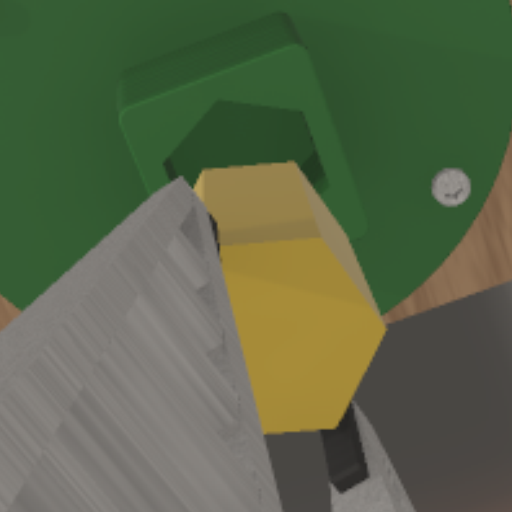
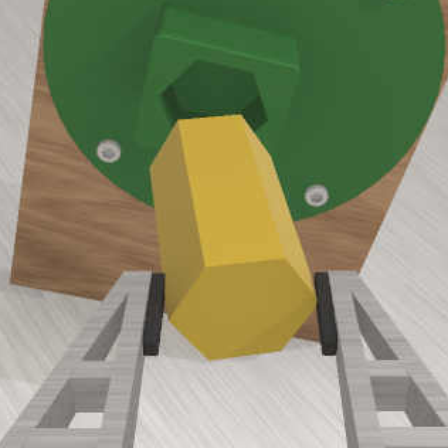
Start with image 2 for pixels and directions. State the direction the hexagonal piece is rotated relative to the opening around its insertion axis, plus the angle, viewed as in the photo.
counterclockwise, 14.5°
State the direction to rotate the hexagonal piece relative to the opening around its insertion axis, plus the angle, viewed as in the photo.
clockwise, 14.5°
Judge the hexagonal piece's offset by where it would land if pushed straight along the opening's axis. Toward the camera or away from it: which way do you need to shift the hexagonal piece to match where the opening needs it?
Away
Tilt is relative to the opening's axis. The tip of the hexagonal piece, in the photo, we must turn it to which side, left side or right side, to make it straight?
right
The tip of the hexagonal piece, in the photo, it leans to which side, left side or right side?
left
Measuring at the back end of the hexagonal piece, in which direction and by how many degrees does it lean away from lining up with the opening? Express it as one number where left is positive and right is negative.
-10.1°
